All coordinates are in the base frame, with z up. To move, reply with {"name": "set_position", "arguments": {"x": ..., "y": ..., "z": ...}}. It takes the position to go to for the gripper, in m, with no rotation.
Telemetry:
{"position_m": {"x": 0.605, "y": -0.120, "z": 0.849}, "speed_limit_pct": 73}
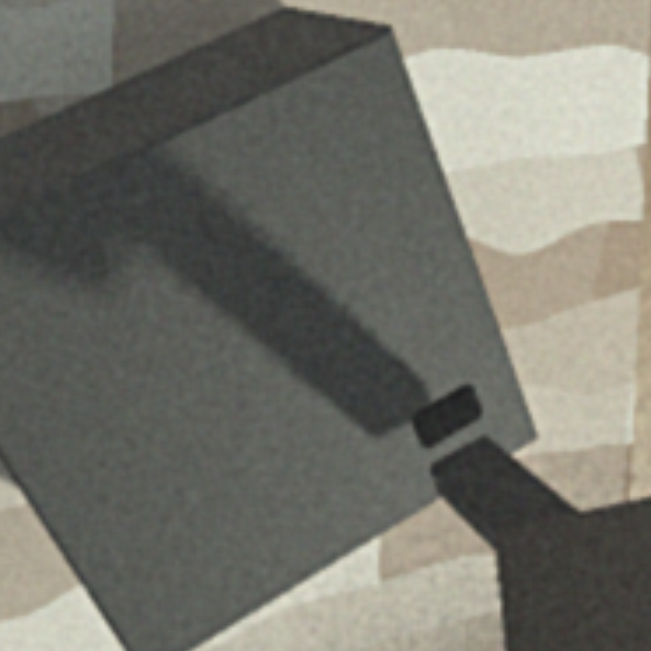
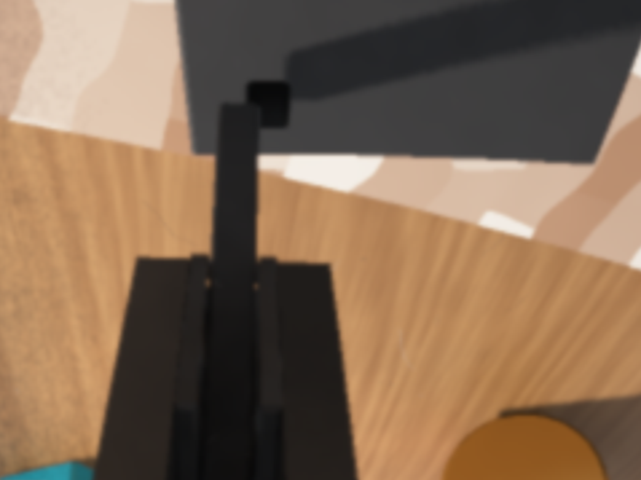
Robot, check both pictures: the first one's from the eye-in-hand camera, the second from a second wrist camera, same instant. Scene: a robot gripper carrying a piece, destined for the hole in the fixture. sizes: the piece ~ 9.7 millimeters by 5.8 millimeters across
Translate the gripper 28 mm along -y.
{"name": "set_position", "arguments": {"x": 0.605, "y": -0.148, "z": 0.849}}
